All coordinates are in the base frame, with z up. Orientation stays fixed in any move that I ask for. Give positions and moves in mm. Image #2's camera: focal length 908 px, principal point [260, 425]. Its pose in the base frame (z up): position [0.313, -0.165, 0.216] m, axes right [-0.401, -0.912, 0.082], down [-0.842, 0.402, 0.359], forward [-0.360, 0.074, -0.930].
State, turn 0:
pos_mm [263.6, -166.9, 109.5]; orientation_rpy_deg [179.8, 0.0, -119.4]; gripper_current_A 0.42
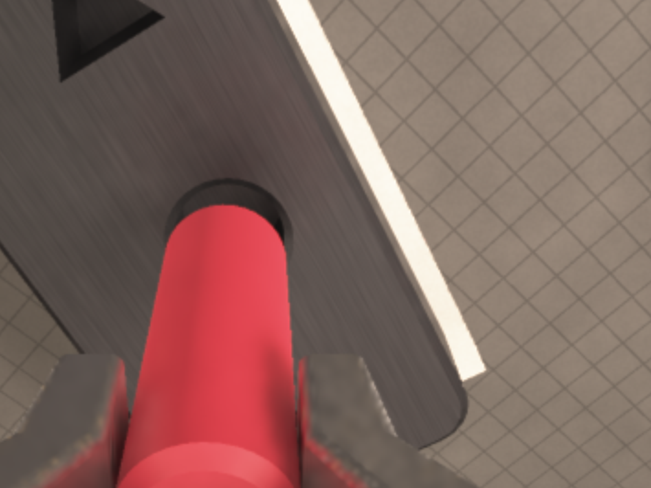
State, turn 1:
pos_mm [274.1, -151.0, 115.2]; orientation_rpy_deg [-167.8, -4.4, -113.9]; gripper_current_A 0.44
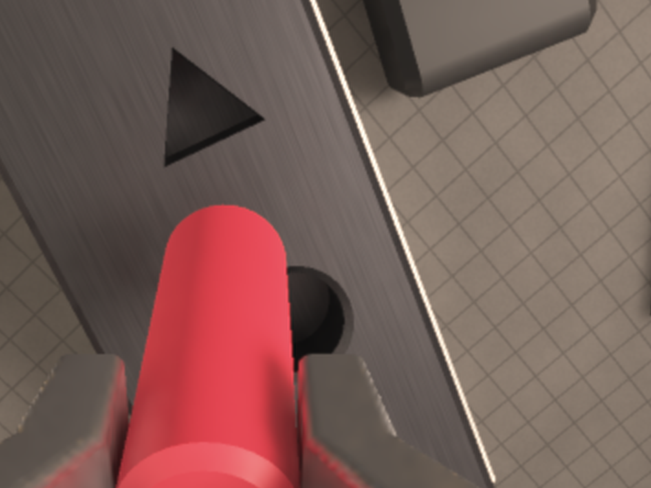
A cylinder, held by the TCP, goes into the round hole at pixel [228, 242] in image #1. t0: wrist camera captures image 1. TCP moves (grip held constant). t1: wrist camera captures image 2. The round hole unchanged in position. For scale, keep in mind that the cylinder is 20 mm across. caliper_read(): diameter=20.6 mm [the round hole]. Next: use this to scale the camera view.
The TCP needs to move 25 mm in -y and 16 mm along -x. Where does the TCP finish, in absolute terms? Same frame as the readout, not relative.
[258.1, -176.0, 115.2]
